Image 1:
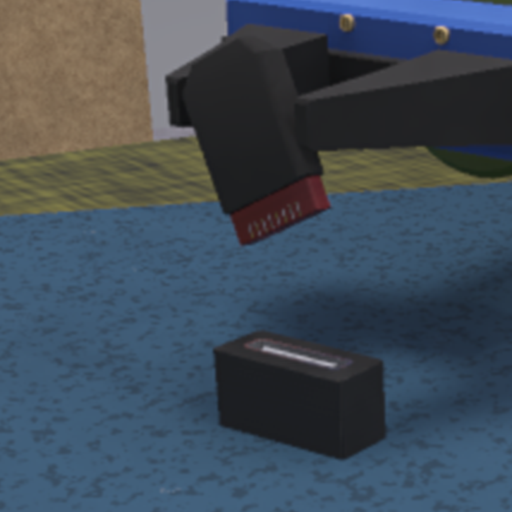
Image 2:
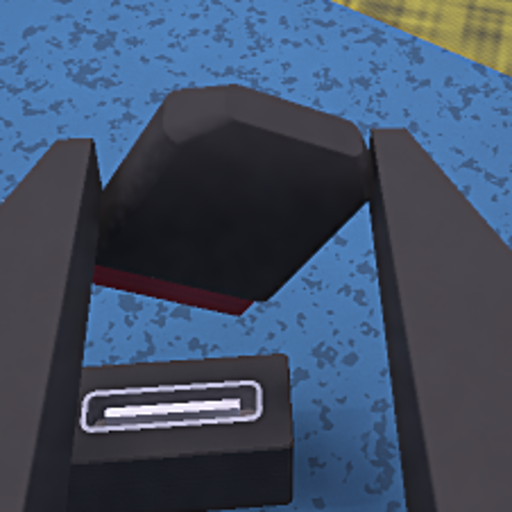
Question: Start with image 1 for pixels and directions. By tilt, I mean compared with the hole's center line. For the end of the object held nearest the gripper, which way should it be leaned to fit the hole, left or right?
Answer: right

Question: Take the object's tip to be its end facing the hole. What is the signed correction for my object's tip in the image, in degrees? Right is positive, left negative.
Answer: -16°

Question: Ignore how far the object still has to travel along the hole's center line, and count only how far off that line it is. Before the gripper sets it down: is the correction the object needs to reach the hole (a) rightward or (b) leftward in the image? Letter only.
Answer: a

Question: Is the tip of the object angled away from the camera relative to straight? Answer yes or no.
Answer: no

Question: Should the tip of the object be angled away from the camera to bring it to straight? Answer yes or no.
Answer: yes

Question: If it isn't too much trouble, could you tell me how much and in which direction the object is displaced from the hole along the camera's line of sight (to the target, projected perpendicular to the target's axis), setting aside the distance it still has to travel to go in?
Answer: 1 mm toward the camera

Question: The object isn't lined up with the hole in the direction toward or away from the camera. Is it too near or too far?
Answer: Too near
